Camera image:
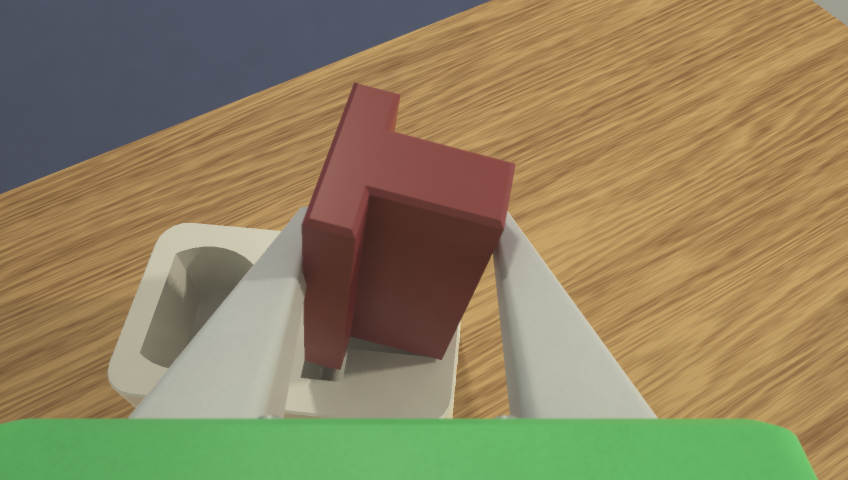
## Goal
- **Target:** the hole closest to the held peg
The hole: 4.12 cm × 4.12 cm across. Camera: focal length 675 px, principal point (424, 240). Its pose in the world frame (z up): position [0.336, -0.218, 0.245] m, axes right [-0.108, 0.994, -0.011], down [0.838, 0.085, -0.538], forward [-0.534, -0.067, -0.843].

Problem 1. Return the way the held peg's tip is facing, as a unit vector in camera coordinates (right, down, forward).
[-0.14, 0.50, 0.85]
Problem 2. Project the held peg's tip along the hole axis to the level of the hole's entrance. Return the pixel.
(385, 324)
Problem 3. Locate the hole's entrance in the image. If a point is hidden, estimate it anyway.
(378, 322)
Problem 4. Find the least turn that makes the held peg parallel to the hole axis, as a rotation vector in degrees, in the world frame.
[9, -1, 0]
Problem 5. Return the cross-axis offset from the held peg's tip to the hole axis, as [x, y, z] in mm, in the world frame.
[-0.3, -2.4, 0.0]
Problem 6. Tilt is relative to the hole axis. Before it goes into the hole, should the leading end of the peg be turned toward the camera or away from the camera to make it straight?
toward
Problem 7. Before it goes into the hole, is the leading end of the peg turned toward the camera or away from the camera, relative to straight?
away
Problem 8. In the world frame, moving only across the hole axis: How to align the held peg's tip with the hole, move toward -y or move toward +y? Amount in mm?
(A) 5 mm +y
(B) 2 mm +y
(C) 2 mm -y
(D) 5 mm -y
C
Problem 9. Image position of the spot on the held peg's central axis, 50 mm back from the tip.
(404, 238)
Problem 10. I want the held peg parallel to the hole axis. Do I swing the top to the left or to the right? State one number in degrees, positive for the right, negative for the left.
-8
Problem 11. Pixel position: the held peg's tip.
(385, 319)
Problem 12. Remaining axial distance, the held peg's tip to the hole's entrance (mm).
3 mm
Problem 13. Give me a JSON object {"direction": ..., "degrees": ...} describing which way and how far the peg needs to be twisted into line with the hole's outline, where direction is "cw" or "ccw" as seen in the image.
{"direction": "ccw", "degrees": 6}
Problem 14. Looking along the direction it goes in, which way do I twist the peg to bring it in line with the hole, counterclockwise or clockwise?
Twist it 6° counterclockwise.
